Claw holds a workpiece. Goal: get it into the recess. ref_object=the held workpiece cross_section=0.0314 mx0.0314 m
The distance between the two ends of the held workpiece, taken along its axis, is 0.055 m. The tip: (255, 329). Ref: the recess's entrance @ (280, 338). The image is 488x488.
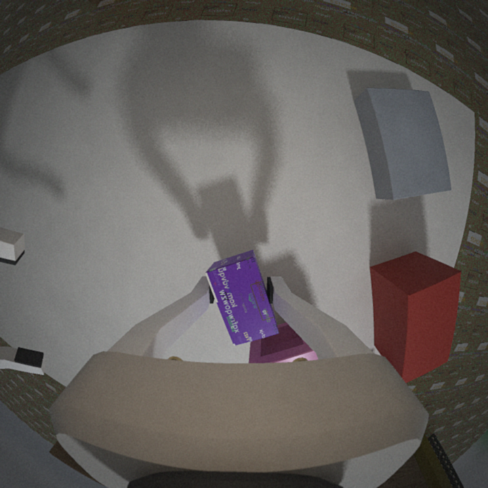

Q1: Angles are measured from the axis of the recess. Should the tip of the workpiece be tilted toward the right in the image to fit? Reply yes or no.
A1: yes
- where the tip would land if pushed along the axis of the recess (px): (264, 349)

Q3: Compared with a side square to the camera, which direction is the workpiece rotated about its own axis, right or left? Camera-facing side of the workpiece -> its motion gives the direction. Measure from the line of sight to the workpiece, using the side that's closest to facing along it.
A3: left
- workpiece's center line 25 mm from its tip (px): (245, 299)

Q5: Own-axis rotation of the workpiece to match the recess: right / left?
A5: left
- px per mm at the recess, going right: 1.3
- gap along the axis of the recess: 19.4 mm
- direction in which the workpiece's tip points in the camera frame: [0.32, 0.94, 0.10]
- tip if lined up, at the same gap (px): (273, 318)

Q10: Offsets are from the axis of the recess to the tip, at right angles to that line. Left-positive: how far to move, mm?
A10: -14.7 mm

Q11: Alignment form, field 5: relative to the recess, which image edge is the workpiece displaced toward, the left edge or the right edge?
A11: Left edge

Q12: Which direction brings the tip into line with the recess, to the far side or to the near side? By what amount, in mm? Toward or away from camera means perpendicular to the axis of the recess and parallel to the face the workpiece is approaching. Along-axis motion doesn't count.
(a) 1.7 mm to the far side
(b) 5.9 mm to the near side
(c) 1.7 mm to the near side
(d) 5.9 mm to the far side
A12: d

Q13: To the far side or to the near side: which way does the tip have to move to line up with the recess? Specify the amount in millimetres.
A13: 5.9 mm to the far side
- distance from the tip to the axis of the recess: 15.9 mm
